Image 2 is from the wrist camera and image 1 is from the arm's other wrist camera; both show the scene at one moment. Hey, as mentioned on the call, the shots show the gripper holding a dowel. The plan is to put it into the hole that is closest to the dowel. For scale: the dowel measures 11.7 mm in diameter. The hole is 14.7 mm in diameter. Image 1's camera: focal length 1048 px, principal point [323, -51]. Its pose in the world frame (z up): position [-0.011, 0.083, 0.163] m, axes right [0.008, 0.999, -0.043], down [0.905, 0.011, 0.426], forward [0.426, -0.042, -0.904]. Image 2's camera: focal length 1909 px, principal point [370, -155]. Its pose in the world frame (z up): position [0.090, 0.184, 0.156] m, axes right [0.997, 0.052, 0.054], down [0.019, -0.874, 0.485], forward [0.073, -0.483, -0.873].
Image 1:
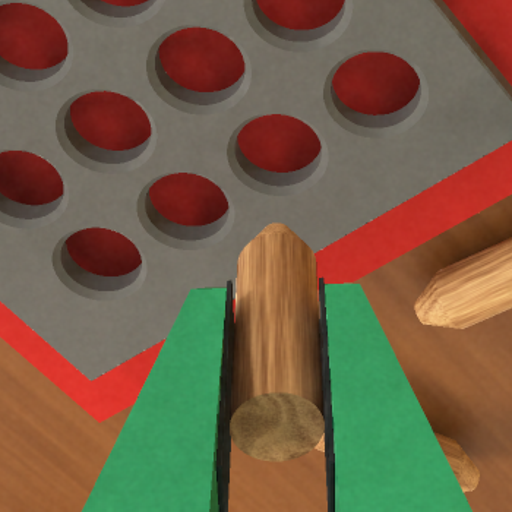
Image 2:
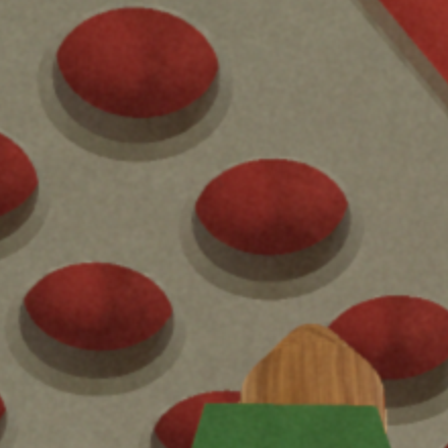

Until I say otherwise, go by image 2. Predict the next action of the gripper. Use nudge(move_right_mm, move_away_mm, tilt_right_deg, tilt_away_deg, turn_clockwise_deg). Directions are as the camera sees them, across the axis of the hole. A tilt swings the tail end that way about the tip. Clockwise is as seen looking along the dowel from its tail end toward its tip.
nudge(-3.2, 1.0, 1, 5, 0)
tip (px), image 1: [276, 234]
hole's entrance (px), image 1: [277, 155]
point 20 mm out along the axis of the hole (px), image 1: [266, 235]
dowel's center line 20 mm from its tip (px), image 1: [277, 330]
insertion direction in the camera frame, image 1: [0.04, -0.43, 0.90]
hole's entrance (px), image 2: [271, 229]
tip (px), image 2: [311, 344]
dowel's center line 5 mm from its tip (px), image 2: [311, 384]
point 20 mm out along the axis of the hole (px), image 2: [273, 390]
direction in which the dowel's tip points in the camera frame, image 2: [-0.04, -0.41, 0.91]
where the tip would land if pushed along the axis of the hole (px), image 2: [306, 220]
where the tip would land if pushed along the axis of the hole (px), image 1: [284, 170]
